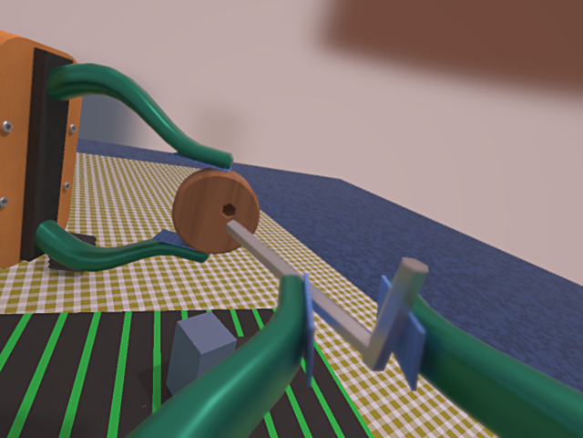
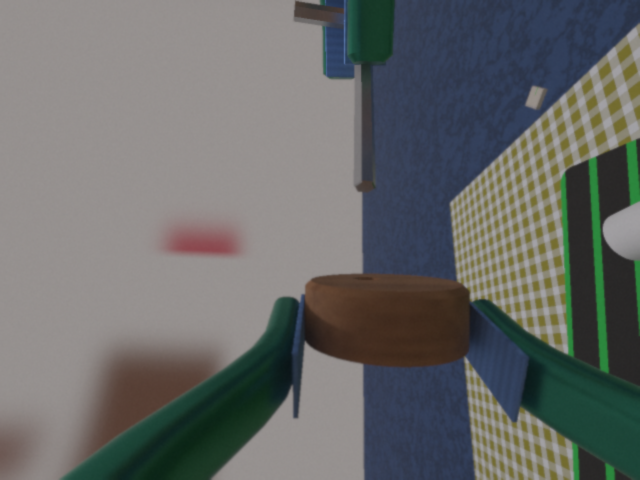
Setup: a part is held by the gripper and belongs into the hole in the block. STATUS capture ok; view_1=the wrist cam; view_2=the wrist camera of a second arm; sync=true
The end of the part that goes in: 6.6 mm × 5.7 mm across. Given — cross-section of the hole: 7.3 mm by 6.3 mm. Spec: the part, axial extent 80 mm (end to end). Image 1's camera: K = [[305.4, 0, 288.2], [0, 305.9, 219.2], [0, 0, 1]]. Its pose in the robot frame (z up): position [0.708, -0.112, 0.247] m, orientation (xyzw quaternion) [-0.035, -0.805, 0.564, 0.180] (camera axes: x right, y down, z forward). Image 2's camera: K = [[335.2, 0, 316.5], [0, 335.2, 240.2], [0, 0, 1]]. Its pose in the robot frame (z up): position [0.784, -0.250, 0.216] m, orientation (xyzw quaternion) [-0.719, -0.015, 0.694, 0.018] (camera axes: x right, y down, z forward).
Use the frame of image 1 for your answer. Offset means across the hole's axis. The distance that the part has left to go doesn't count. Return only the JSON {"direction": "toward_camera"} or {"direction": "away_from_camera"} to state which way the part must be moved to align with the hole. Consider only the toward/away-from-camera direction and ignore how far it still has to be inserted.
{"direction": "away_from_camera"}
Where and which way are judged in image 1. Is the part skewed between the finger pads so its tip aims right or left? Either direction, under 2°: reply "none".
Left
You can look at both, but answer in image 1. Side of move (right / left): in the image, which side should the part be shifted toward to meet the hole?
Right
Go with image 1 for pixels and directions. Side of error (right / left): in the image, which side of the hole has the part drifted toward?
Left
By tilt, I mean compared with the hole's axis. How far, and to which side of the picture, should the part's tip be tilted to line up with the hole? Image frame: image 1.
21° to the right
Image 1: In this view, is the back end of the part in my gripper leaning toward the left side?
No
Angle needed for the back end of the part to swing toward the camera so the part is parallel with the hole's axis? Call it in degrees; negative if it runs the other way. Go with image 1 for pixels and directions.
15
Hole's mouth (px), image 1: [228, 210]
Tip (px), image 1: [231, 226]
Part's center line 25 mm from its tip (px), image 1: [264, 255]
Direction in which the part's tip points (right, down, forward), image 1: [-0.62, -0.41, 0.67]
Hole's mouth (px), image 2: [366, 278]
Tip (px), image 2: [364, 187]
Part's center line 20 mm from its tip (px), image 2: [364, 134]
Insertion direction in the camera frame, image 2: [-0.01, 1.00, 0.00]
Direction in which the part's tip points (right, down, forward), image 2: [-0.05, 0.90, -0.42]
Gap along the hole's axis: 26.4 mm
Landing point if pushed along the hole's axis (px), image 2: [363, 279]
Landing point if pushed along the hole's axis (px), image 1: [226, 207]
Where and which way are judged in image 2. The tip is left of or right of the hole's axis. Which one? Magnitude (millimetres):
0.9 mm left
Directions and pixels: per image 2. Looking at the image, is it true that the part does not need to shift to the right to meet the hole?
No
